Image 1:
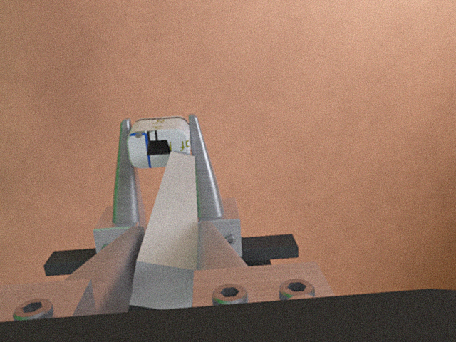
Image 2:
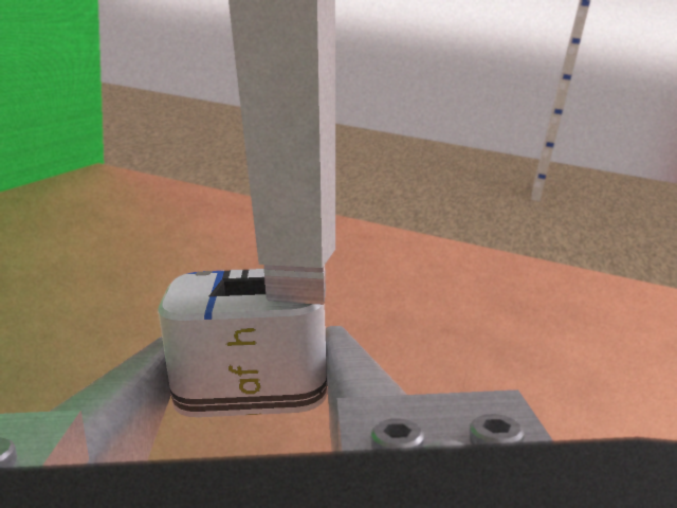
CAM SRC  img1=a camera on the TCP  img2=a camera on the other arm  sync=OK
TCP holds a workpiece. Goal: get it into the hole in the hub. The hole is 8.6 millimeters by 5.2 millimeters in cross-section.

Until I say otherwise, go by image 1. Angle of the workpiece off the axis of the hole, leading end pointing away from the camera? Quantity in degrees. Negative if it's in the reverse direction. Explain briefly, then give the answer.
Leading end at (181, 157)
50 mm back along its center line: (172, 223)
If it were straight, that would be at (174, 234)
The difference has a component of 9.8 px closer to the camera
At about 3.29 px/mm, that's 9.8 / 3.29 = 3.0 mm
Its rear end leans asin(3.0 / 50) = 3° that way, so its leading end points farther from the camera
Answer: +3
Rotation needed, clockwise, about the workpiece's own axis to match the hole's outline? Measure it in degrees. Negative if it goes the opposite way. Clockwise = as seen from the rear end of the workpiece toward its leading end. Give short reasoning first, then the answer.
Across its leading end, its midline runs from (171, 155) to (191, 159)
Matched to the hole, that would run from (170, 158) to (192, 157)
So it's rolled about 16° clockwise
Answer: -16
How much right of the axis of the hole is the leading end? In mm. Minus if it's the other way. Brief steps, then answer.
Leading end at (181, 157), hole at (158, 147)
Gap along the axis ≈ 0.3 mm
Pushed straight in, it lands at (181, 157)
Its miss has a component of 24.4 px right
Scale that way ≈ 2.75 px/mm
Offset = 24.4 / 2.75 = 8.9 mm
Answer: +8.9
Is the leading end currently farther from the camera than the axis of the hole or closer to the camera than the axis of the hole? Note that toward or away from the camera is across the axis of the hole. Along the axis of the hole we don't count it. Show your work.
Image 1: leading end at (181, 157), hole at (158, 147)
Image 2: leading end at (300, 296), hole at (244, 286)
Let g be the gap along the axis, d the offset away from image 1's camera, and s the offset to the right in image 1
s ≈ 8.9 mm
In image 1 it looks 1.8 mm out along the axis: 0.38 g + 0.92 d - 0.07 s = 1.8
In image 2 it looks -2.1 mm out along the axis: 0.9 g - 0.4 d - 0.16 s = -2.1
Solving: g = 0.4 mm, d = 2.5 mm
Answer: farther
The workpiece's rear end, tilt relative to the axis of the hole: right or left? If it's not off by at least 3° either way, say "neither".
neither
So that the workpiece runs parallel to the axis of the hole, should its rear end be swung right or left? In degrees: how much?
right, 1°
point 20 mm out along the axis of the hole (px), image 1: (153, 170)
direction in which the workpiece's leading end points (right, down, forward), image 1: [-0.05, -0.37, 0.93]
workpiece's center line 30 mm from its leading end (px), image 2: (287, 63)
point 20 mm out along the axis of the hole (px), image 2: (231, 146)
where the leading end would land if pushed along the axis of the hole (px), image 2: (300, 298)
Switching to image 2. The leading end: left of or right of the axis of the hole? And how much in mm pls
right, 7.6 mm
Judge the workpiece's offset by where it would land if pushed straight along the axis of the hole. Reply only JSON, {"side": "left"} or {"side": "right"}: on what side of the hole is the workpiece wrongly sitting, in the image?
{"side": "right"}
